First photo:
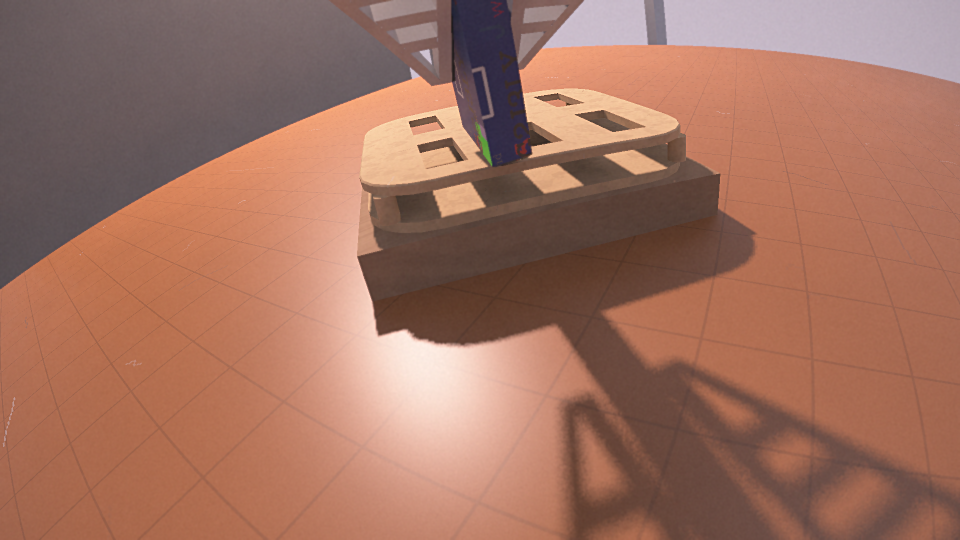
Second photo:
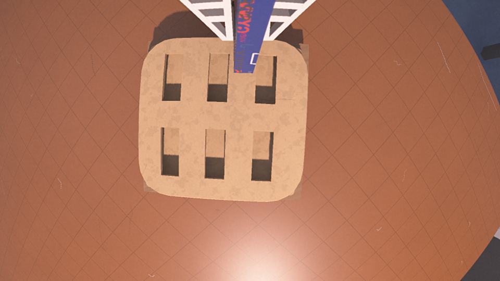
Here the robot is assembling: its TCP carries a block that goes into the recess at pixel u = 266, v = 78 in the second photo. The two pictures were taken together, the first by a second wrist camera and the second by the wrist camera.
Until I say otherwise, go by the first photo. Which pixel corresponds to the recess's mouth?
(440, 151)

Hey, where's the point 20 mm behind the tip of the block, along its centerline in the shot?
(478, 59)

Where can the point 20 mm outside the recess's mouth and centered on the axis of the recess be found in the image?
(424, 74)

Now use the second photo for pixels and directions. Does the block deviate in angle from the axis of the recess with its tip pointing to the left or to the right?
Left

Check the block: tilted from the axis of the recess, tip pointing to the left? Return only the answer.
Yes

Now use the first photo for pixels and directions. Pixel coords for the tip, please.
(495, 142)

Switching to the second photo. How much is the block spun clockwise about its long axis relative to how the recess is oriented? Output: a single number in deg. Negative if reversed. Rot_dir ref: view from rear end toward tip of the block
-2.7

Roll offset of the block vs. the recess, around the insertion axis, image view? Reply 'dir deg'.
ccw 2.7

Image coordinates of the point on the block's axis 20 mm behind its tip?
(246, 29)

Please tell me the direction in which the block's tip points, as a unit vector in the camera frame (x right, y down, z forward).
[-0.10, 0.09, 0.99]

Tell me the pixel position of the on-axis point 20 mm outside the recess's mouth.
(270, 70)

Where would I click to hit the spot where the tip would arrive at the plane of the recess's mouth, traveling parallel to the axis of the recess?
(243, 52)

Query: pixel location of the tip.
(243, 51)

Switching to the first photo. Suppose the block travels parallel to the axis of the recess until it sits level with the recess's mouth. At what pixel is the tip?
(497, 153)

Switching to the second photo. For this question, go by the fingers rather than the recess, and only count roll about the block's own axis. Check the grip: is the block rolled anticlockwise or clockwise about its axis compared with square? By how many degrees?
0.5 degrees anticlockwise

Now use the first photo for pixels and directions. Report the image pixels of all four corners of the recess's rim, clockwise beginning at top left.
(416, 145), (451, 137), (468, 159), (425, 169)

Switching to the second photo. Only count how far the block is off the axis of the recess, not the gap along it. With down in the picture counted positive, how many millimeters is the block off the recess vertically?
-13.1 mm

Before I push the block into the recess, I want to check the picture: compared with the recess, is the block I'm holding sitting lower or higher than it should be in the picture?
higher

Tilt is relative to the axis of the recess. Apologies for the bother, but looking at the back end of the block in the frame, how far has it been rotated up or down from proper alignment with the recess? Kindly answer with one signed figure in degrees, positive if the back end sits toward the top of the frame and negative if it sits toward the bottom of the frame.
+10.2°

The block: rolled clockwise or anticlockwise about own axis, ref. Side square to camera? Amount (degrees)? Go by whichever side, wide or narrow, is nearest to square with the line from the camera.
8.1 degrees anticlockwise

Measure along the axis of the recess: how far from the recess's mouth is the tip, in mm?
2.8 mm
